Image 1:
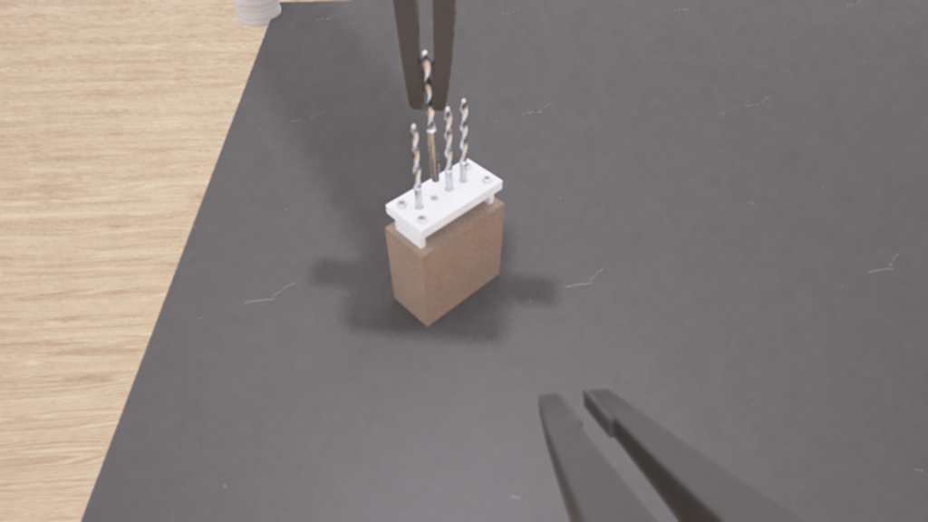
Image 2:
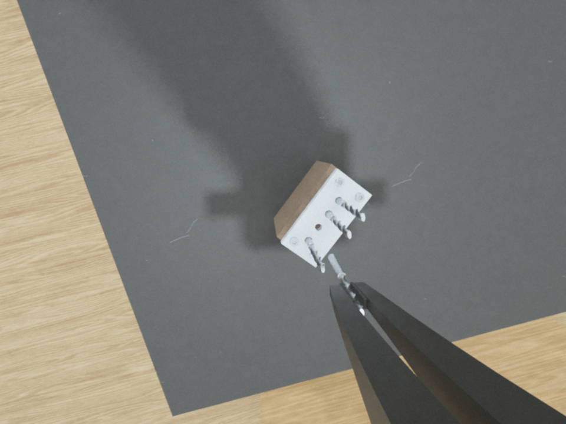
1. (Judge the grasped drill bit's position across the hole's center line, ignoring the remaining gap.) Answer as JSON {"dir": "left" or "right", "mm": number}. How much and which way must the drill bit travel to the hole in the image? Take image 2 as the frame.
{"dir": "left", "mm": 4}

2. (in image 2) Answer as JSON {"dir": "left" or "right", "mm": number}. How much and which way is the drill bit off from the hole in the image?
{"dir": "right", "mm": 4}

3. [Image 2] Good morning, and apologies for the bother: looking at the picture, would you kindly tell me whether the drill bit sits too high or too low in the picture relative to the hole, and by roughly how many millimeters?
Too low, by 11 mm

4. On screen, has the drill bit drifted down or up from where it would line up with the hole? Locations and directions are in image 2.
Down

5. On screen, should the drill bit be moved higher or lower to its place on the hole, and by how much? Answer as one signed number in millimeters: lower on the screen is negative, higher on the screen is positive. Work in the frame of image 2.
+11 mm

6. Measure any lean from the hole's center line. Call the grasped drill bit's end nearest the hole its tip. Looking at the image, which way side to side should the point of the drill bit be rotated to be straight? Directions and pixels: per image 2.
Left

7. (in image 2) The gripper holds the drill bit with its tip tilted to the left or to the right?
The tip is tilted to the right.
